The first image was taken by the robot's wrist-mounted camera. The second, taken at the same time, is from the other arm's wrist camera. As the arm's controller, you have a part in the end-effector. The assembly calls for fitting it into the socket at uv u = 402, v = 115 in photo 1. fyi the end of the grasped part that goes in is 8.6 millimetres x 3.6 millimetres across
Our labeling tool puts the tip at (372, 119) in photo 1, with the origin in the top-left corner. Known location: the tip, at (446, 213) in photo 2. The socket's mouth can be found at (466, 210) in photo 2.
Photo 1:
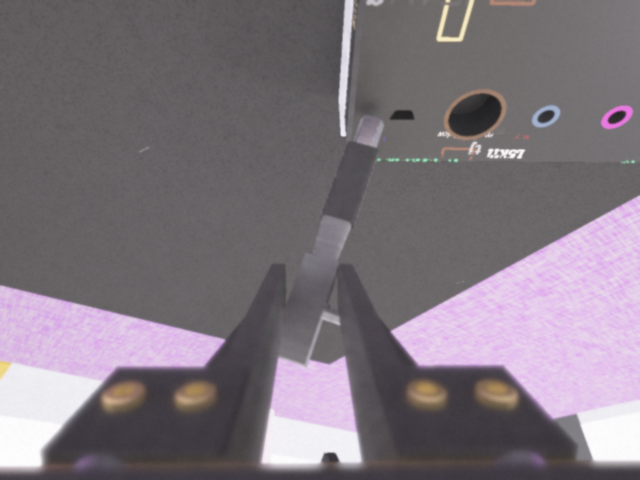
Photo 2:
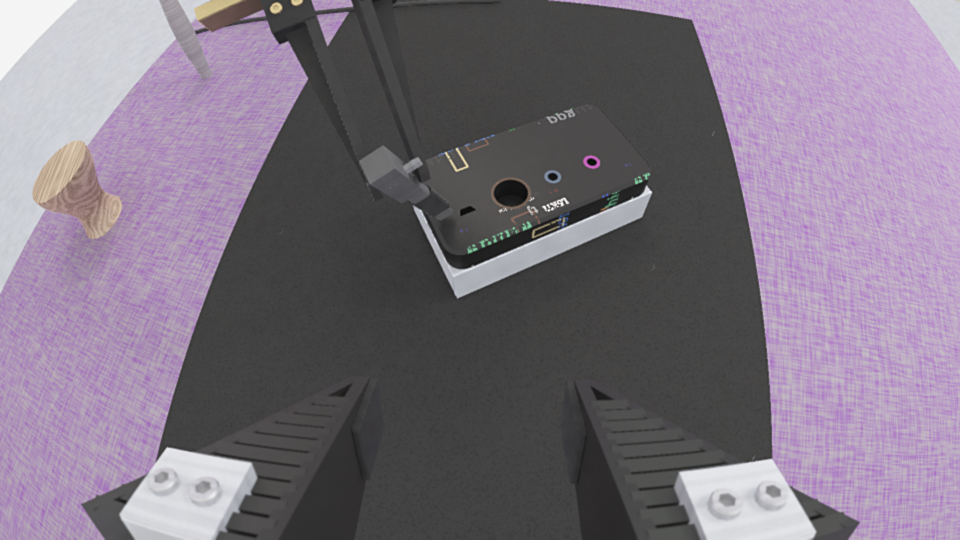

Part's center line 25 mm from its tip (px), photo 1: (352, 177)
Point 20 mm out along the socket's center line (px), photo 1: (410, 151)
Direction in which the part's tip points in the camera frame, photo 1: [0.32, -0.89, 0.33]
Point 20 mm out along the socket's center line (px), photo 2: (464, 187)
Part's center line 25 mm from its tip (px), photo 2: (431, 203)
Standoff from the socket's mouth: 3.4 mm
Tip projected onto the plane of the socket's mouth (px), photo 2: (446, 217)
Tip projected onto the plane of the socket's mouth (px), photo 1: (372, 113)
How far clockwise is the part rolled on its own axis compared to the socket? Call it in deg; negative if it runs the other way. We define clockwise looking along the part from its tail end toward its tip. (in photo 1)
0
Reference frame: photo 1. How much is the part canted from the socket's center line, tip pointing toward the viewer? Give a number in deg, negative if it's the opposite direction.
11
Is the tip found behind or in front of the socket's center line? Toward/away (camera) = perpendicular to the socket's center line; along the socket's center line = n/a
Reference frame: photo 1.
In front
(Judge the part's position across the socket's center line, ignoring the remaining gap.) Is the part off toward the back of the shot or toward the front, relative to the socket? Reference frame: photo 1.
Toward the front
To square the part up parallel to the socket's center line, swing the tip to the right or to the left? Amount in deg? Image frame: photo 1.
23° left
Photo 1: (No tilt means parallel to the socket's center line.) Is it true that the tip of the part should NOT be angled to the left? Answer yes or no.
no
